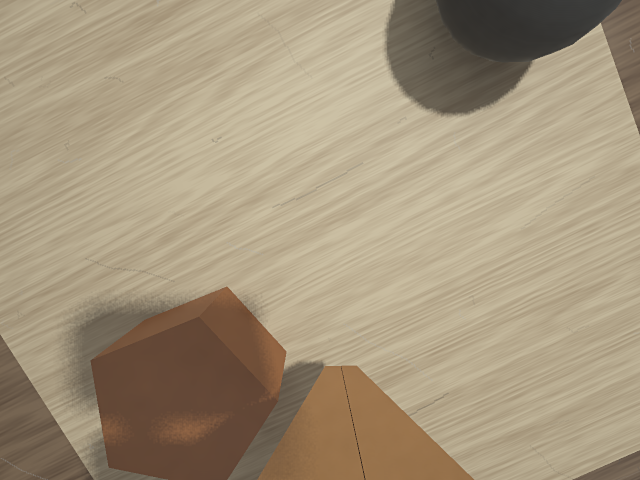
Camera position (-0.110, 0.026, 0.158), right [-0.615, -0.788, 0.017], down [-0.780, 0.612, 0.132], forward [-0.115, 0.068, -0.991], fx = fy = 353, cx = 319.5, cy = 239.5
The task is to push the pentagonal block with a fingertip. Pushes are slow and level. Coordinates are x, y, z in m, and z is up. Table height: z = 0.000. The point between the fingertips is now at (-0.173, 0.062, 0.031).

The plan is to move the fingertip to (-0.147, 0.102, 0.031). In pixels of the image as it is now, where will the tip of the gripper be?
(216, 393)

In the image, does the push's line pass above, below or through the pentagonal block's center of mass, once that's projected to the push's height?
Through it

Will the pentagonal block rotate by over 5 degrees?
No.
